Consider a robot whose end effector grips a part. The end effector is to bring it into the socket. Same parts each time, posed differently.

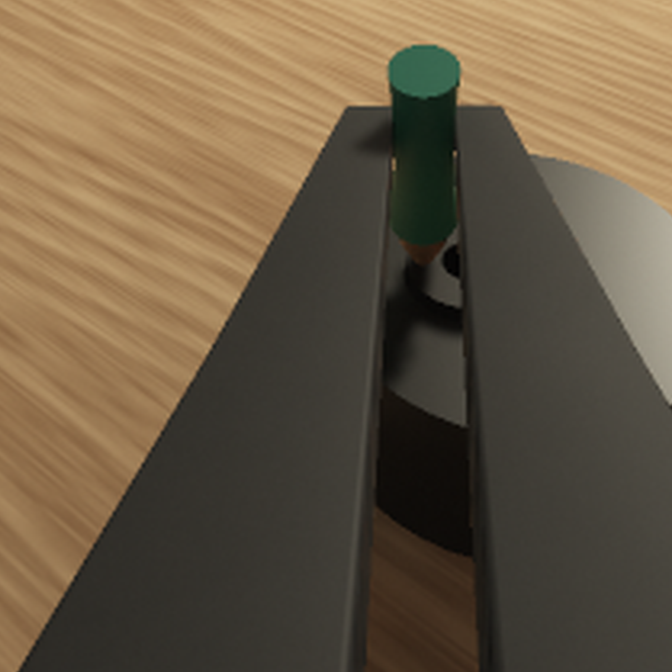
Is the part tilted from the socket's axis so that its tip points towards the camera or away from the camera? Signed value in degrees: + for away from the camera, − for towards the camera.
12
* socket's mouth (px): (468,261)
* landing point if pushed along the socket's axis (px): (423,258)

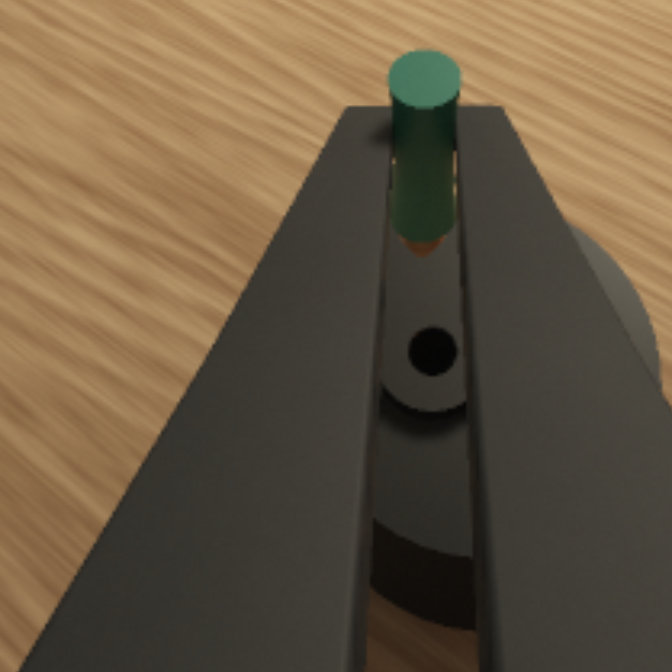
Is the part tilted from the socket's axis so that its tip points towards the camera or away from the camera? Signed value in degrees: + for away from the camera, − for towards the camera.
1
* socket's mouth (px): (432,350)
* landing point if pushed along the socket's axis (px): (421,370)

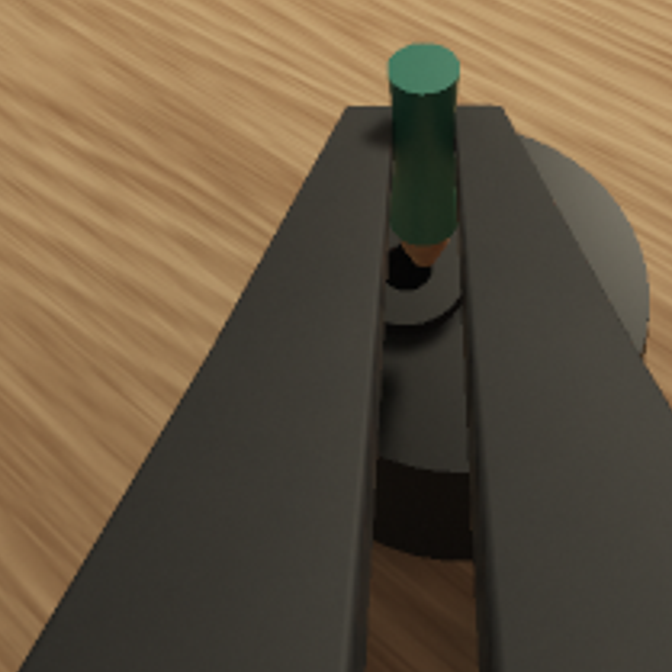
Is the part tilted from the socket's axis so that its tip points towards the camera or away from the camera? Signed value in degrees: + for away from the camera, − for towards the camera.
-3
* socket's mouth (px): (406,266)
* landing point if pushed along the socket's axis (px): (424,290)

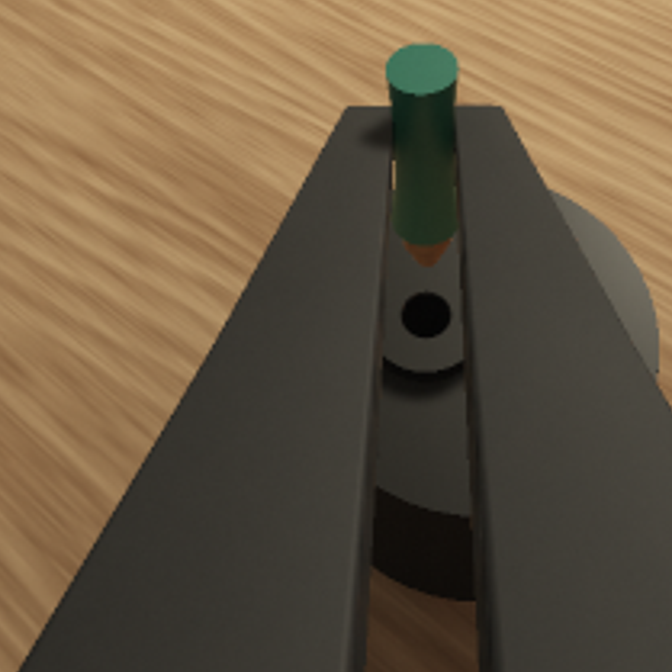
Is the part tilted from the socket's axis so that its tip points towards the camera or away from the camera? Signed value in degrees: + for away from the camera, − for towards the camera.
-2
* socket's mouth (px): (426,314)
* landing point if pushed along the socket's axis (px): (426,355)

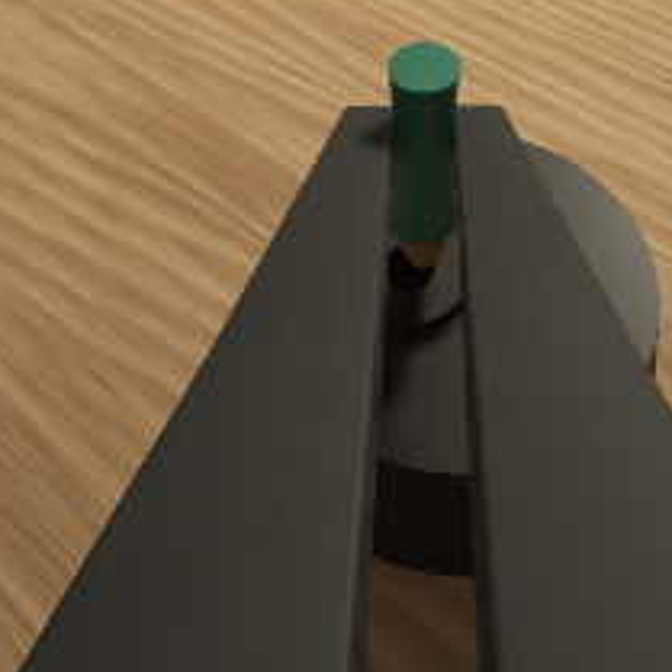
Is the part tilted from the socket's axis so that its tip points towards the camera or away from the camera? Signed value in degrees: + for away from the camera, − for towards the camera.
0
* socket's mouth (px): (407,267)
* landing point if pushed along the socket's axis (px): (423,267)

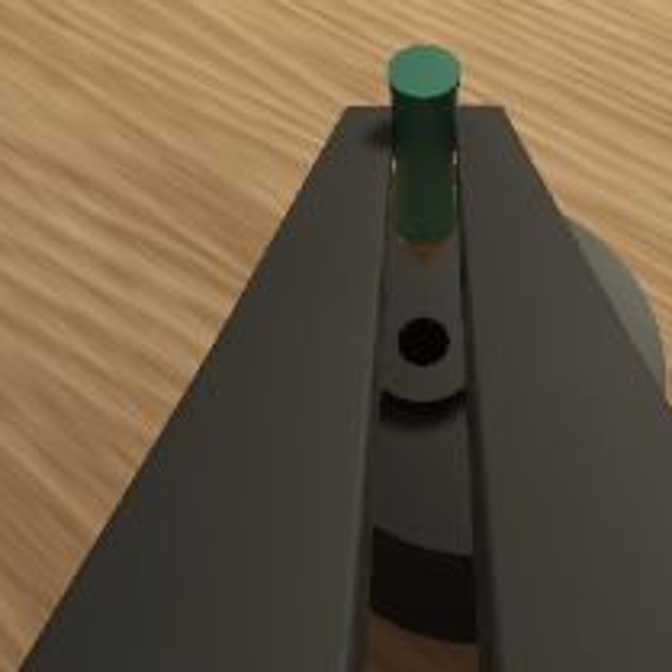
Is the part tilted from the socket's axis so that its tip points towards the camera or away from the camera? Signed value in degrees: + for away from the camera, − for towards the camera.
0
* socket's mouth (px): (423,341)
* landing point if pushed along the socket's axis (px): (423,341)
